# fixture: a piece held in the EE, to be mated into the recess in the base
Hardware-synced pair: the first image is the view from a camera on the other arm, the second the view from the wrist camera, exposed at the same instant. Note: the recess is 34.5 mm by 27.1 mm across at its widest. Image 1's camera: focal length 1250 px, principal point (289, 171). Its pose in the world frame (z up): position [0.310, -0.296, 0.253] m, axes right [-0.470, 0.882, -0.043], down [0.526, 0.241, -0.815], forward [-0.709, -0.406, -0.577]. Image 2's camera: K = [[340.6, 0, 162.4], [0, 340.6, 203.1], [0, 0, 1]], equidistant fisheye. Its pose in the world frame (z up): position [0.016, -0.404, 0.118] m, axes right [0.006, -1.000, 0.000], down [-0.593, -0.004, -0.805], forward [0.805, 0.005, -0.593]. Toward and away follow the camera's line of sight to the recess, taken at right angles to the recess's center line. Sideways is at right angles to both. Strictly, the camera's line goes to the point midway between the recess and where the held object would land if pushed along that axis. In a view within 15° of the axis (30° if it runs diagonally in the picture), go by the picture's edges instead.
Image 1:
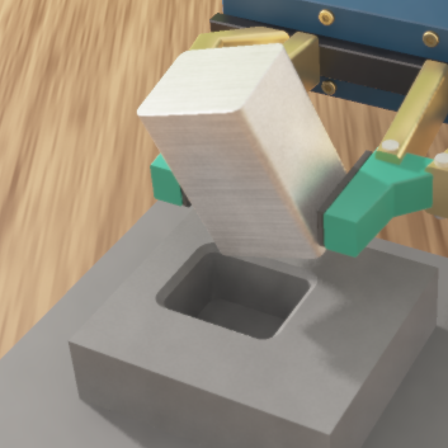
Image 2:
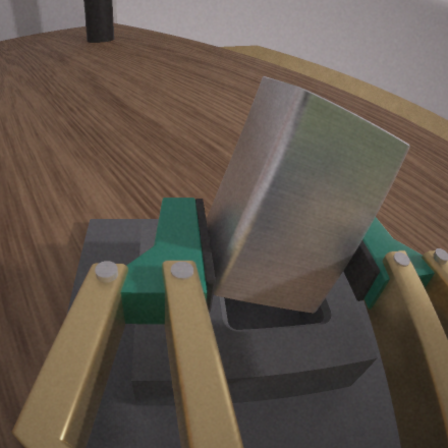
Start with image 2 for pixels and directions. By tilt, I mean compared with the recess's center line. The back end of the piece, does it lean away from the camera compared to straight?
Yes
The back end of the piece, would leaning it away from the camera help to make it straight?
No
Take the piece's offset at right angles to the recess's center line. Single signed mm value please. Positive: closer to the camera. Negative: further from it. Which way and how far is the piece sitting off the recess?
14
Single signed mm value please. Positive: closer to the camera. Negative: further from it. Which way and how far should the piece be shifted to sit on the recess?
-14
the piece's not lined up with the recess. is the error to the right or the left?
to the left
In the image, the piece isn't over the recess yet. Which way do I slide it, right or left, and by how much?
Right, 7 mm
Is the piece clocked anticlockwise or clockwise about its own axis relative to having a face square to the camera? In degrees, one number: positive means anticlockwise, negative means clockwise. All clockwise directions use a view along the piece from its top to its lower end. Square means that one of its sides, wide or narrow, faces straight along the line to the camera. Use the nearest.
31
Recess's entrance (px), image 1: (236, 288)
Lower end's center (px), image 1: (288, 223)
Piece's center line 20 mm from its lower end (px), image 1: (258, 168)
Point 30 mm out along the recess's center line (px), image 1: (229, 201)
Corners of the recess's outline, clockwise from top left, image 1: (208, 244), (314, 276), (268, 337), (158, 300)
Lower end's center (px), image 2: (255, 275)
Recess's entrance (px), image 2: (273, 291)
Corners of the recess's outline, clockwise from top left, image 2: (220, 265), (306, 262), (328, 318), (230, 326)
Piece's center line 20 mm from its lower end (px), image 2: (287, 214)
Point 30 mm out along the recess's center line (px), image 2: (294, 226)
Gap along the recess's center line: 20 mm
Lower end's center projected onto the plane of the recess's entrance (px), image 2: (243, 316)
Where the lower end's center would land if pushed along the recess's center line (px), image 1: (291, 280)
